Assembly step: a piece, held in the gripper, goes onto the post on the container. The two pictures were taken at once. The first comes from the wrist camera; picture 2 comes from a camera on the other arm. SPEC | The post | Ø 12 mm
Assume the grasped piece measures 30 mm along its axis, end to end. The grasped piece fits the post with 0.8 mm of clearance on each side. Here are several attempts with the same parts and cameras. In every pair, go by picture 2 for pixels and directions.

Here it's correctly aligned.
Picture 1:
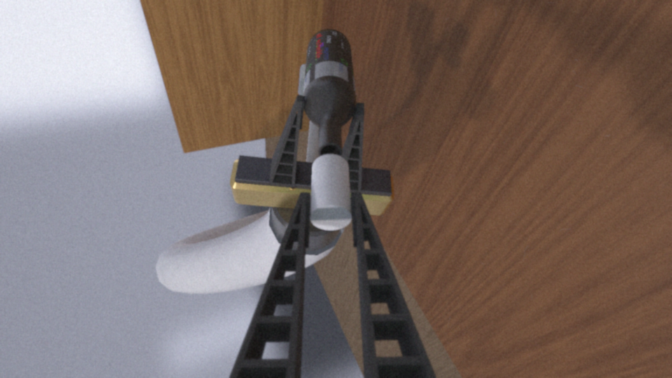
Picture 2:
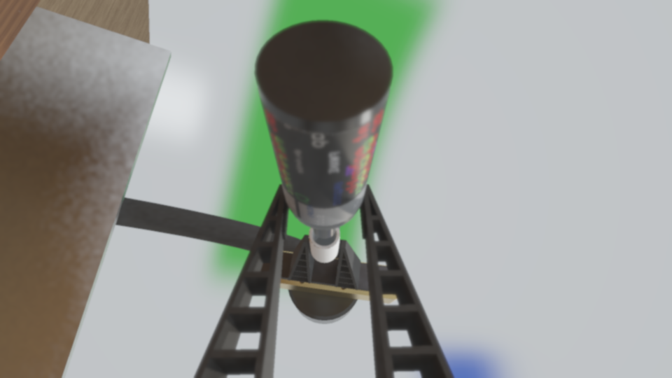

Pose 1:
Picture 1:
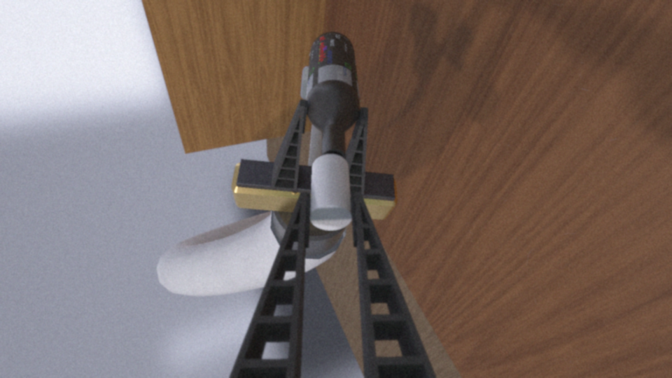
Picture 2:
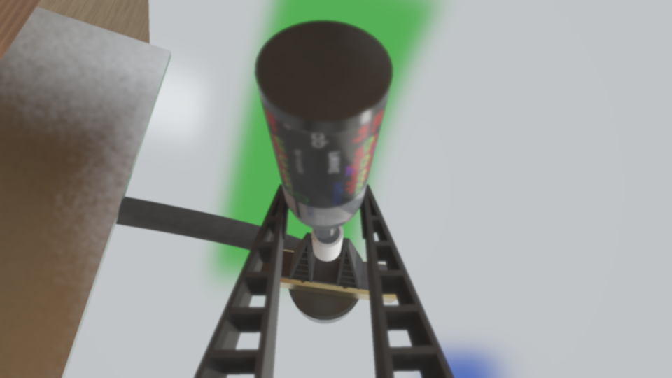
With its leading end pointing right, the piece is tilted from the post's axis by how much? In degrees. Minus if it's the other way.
0
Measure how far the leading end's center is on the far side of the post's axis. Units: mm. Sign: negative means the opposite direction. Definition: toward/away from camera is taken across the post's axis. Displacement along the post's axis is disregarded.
-0.3
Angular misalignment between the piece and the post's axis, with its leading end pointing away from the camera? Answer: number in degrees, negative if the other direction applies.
0
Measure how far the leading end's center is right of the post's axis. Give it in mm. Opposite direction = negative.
1.6
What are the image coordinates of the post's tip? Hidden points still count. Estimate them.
[324, 227]
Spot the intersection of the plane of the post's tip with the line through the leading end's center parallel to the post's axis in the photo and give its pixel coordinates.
[327, 228]

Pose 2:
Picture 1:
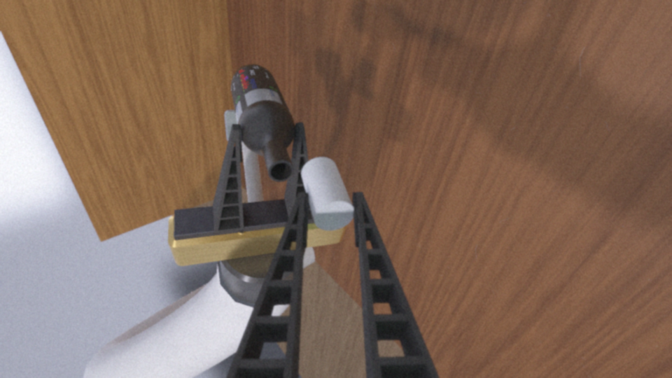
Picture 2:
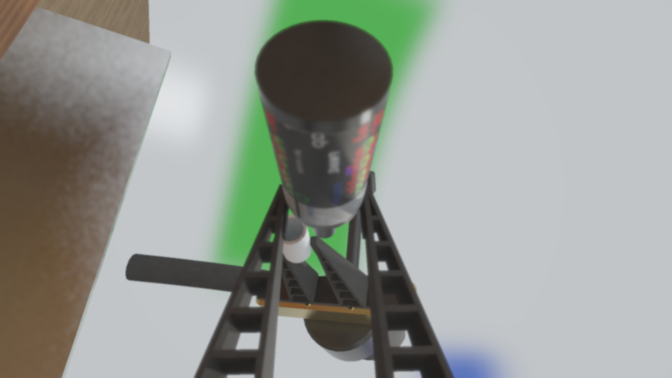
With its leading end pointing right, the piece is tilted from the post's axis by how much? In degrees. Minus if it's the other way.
-2
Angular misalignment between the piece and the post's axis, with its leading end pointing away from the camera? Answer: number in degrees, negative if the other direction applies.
5
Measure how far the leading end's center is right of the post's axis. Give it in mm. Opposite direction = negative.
-17.3
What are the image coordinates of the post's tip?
[324, 227]
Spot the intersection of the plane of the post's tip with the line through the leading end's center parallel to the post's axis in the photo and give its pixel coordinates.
[290, 227]

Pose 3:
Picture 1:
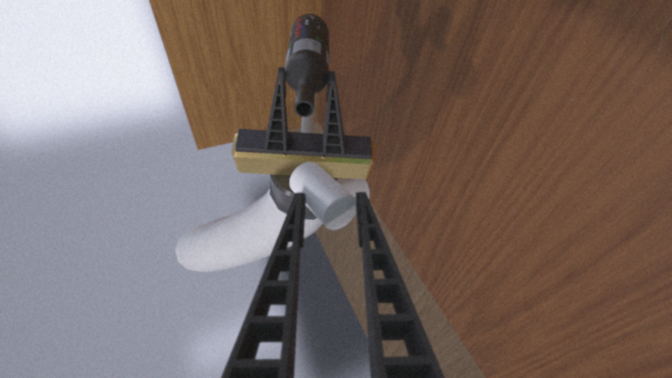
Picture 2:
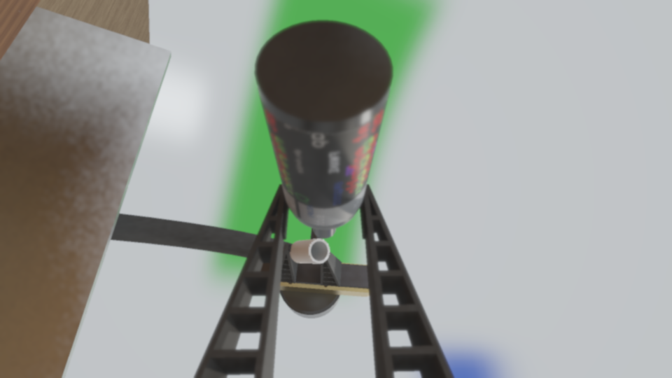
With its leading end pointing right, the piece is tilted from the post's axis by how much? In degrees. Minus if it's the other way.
30
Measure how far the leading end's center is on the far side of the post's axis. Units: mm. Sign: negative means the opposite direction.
5.1
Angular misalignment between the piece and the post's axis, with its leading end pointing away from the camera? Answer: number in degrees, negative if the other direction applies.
-16
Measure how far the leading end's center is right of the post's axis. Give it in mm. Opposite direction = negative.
-3.3
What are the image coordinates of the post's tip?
[324, 227]
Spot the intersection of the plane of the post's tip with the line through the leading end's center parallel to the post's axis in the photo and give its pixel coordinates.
[317, 218]

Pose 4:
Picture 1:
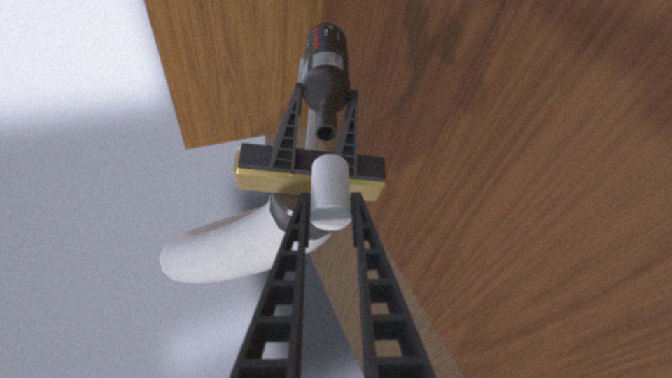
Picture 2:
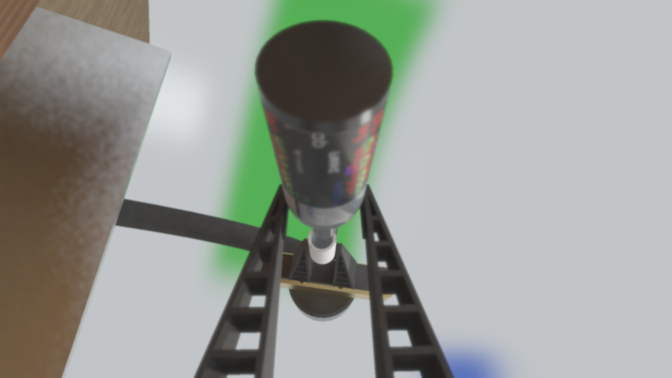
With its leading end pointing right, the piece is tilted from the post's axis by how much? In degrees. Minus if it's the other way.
0
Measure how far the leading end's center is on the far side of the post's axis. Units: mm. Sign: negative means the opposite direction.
3.8
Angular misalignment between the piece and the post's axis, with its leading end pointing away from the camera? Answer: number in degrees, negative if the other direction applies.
0
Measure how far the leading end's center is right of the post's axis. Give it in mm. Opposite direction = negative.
-1.4
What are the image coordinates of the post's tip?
[324, 227]
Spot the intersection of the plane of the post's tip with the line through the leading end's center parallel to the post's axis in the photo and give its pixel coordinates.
[321, 220]

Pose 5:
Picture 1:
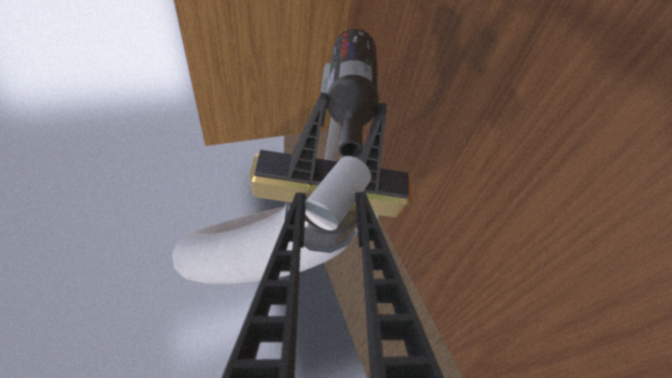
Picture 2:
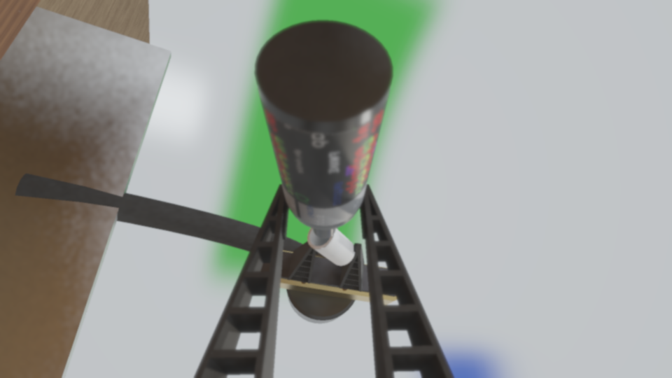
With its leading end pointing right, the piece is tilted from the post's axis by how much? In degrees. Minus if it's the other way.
-27
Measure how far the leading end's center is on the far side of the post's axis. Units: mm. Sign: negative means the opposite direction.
1.2
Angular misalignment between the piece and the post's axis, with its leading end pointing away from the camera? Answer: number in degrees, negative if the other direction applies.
7
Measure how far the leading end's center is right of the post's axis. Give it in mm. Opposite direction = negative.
-2.3
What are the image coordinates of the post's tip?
[324, 227]
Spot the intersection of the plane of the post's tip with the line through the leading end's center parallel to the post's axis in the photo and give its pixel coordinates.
[320, 225]
